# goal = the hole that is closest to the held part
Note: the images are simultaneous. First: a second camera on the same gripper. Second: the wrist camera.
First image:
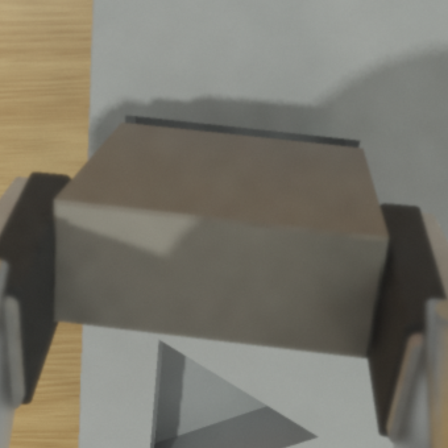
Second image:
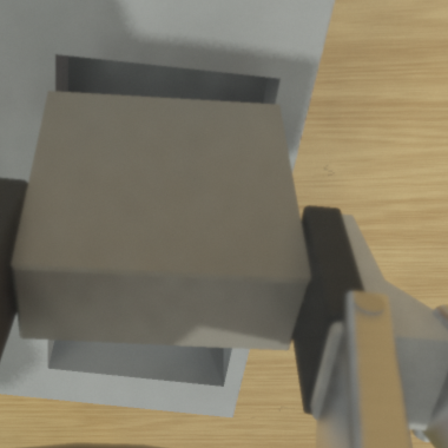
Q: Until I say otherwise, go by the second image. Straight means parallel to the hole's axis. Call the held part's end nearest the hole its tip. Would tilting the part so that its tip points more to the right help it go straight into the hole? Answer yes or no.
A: yes
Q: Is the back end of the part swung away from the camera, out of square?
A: Yes
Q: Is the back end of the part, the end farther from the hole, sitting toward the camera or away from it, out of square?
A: Away from it
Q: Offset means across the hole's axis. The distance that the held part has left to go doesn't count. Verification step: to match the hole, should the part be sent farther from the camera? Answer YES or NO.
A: NO
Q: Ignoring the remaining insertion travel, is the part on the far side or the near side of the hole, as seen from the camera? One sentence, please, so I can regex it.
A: It is on the far side.
